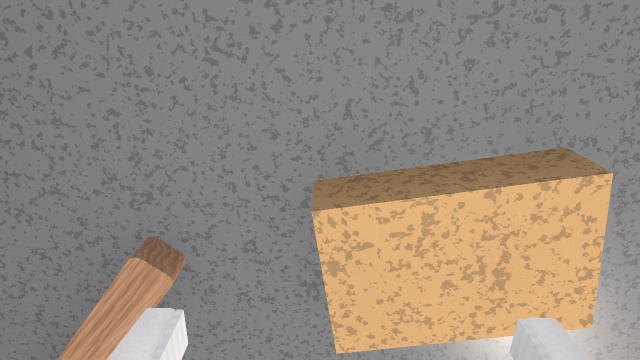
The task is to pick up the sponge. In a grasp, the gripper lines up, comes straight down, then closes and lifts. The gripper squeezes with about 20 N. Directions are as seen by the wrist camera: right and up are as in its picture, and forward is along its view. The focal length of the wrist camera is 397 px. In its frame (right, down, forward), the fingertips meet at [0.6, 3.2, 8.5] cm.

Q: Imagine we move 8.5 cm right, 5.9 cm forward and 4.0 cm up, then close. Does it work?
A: No.

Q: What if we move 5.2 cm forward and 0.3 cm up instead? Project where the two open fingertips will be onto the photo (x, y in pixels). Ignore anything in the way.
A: [237, 261] and [439, 266]
